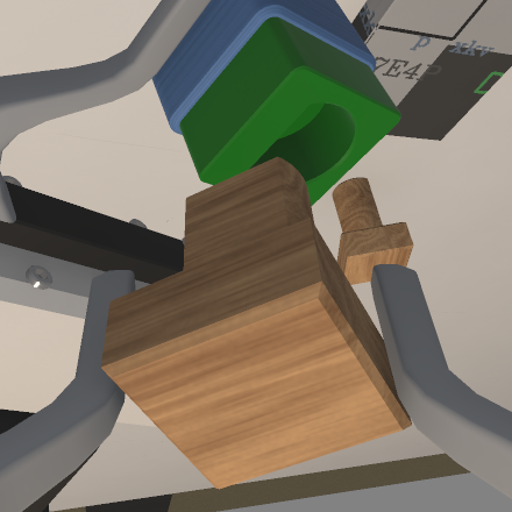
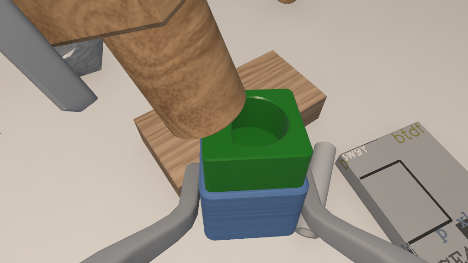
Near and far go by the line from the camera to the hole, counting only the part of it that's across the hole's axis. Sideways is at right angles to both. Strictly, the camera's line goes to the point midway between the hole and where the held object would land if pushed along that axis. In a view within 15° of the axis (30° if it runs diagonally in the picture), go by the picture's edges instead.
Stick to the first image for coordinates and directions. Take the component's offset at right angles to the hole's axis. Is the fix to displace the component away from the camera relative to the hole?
Yes

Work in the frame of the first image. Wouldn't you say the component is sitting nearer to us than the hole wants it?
Yes

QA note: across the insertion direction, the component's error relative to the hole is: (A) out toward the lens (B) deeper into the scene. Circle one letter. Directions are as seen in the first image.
A

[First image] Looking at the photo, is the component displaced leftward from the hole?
Yes

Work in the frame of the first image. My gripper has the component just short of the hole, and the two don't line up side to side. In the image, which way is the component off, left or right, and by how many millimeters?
Left, 11 mm

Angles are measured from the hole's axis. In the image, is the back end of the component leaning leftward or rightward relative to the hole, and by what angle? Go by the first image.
Leftward, 10.2°

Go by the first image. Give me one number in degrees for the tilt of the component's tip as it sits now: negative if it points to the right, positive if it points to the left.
-10.2°

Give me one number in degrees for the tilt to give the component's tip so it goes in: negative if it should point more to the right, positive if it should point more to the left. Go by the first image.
+10.2°

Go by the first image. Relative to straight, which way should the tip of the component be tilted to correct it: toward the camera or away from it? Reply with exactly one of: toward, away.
toward

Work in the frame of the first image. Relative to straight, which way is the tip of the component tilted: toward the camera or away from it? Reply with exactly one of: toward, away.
away

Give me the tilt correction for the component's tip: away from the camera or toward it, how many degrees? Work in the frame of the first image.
Toward the camera, 18.4°

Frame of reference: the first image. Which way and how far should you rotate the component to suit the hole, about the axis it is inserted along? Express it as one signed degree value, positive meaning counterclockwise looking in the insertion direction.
+24.8°

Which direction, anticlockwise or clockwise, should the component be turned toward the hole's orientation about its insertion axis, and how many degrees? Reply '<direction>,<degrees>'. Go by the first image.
anticlockwise,24.8

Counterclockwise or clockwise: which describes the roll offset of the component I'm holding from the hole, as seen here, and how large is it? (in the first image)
Clockwise, 24.8°.
